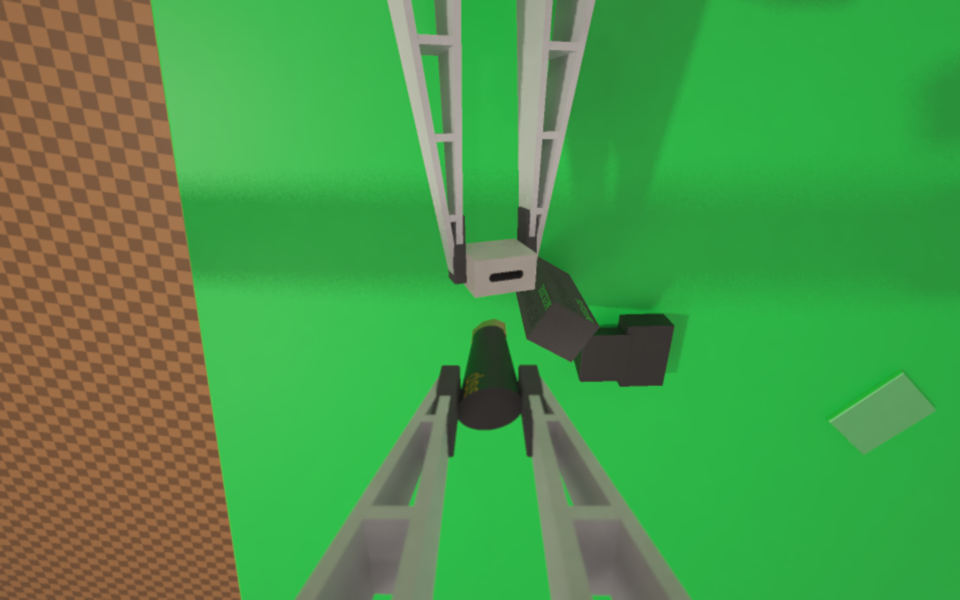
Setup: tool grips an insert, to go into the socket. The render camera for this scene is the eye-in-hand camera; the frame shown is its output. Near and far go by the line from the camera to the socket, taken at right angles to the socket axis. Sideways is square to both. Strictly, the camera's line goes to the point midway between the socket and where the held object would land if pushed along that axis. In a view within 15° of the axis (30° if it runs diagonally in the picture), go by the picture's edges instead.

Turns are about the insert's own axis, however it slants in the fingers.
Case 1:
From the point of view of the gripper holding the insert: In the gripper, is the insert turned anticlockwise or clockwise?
Anticlockwise
